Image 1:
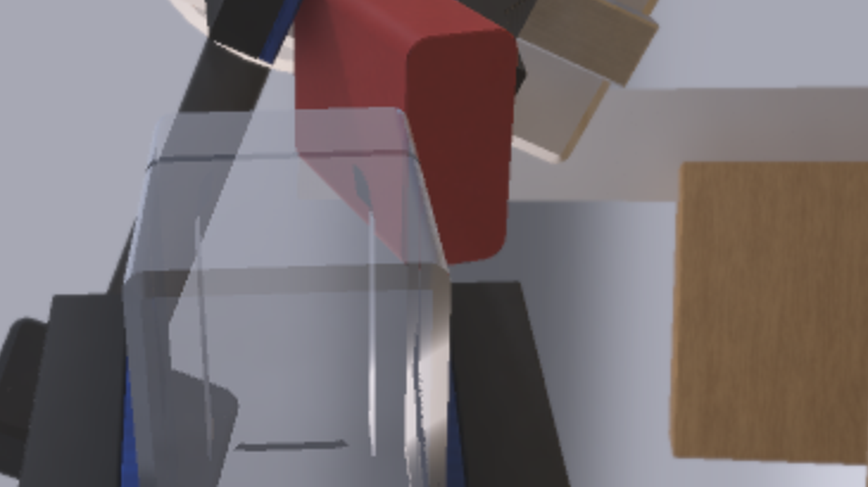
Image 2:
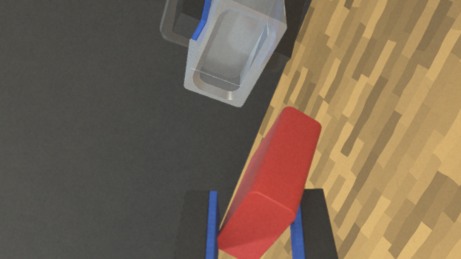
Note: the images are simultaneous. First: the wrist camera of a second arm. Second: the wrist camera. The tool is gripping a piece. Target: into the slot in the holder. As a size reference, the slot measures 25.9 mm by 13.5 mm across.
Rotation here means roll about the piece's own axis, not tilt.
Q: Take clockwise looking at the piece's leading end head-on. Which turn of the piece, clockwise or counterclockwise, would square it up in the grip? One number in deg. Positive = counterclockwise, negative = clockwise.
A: -26.1
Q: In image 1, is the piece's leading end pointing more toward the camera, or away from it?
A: Toward
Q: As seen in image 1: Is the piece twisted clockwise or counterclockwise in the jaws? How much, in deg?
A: Counterclockwise, 26.1°
